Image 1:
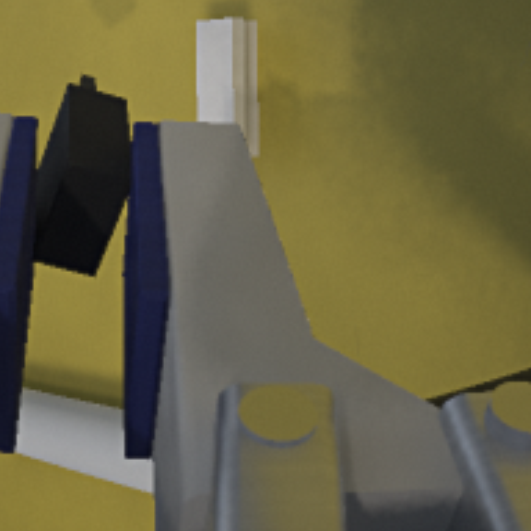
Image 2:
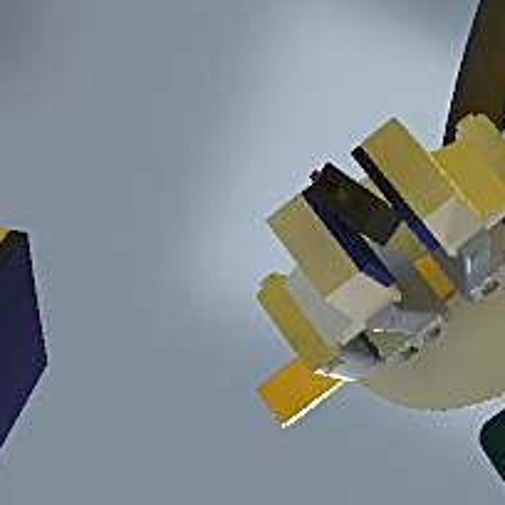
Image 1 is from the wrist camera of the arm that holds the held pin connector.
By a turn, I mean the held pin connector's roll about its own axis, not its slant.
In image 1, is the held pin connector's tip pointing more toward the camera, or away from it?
away

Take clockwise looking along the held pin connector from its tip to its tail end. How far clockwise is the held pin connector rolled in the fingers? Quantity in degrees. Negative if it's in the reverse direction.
-16

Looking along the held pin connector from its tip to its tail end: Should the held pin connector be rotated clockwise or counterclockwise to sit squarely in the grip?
clockwise

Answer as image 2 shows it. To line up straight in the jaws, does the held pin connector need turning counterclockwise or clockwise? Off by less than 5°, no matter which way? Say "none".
clockwise
